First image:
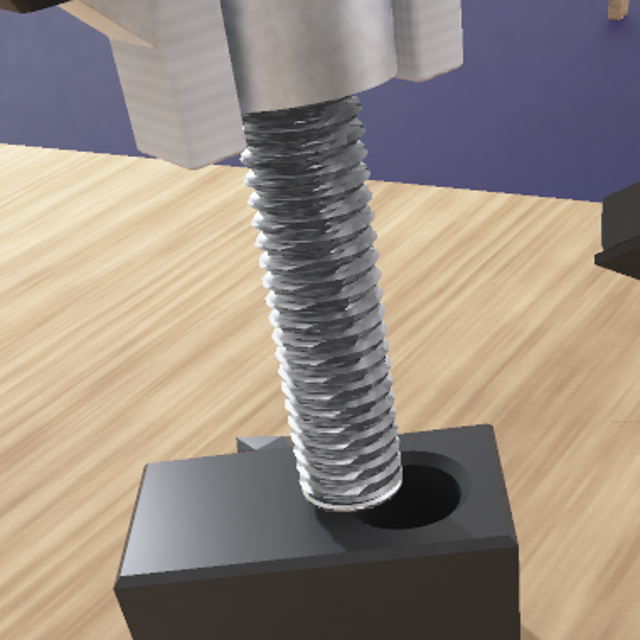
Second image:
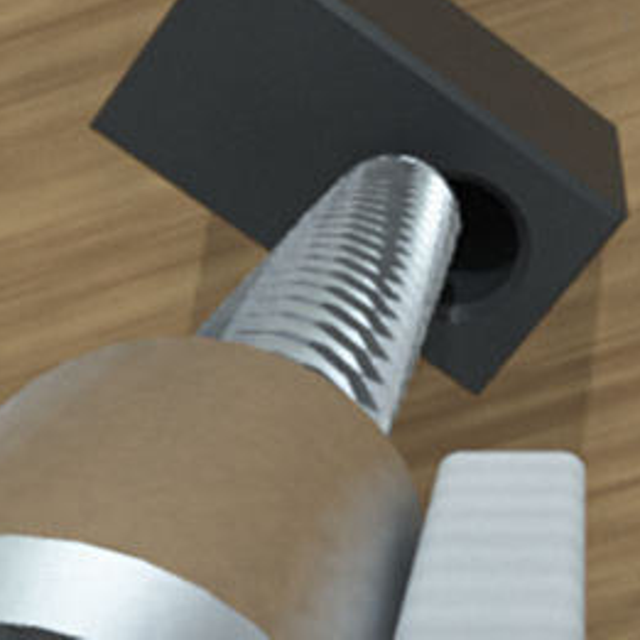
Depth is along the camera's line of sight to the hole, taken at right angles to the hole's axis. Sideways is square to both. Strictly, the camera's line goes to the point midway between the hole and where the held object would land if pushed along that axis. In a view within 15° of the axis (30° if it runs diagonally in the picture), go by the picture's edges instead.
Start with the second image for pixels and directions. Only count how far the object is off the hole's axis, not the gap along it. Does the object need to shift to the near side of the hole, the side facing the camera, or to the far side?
far

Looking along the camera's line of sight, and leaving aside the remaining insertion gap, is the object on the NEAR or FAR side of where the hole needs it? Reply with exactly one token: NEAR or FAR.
NEAR

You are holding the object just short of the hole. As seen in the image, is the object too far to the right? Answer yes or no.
No

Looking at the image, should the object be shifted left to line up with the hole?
No

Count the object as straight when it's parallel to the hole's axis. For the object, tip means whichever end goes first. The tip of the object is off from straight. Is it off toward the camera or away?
away

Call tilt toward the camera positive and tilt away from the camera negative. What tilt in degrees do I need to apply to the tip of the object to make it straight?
+4°
